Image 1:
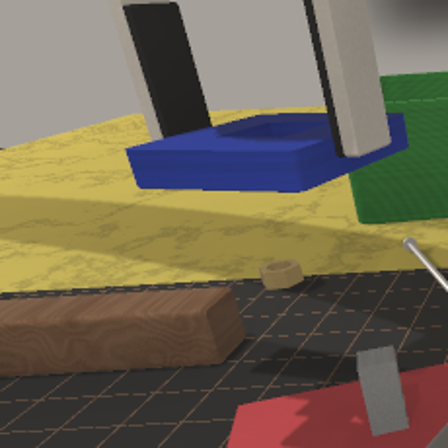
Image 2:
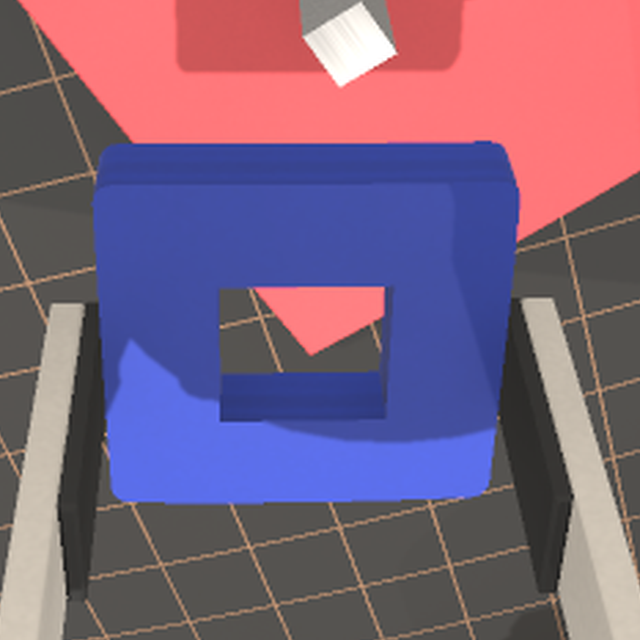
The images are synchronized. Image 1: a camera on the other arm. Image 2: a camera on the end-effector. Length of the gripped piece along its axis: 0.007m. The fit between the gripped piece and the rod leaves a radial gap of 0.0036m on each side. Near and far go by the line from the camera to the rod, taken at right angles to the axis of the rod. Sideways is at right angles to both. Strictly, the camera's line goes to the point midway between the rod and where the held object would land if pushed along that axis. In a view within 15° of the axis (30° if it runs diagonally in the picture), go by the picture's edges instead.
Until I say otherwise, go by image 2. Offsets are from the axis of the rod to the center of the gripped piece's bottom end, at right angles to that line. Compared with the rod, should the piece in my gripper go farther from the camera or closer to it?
It should go closer to the camera.
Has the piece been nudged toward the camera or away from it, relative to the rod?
Away from it
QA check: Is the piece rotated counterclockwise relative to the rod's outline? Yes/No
No
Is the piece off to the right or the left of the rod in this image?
The left
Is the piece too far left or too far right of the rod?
left
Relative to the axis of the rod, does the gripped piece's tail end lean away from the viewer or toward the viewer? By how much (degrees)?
1 deg toward
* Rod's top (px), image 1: (375, 356)
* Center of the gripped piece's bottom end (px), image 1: (284, 166)
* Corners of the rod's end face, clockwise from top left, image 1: (356, 352), (393, 345), (395, 361), (357, 368)
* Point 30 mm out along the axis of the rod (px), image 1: (348, 233)
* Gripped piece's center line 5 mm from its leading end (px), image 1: (277, 141)
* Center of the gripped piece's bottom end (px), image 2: (301, 309)
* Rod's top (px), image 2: (350, 45)
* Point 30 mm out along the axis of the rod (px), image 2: (371, 176)
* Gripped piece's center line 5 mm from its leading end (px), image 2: (303, 341)
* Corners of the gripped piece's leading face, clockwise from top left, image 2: (98, 141), (509, 138), (477, 448), (117, 453)
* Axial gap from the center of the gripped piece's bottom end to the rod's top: 45.7 mm
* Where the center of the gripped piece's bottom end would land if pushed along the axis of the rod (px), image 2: (285, 82)
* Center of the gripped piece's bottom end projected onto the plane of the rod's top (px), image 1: (333, 364)
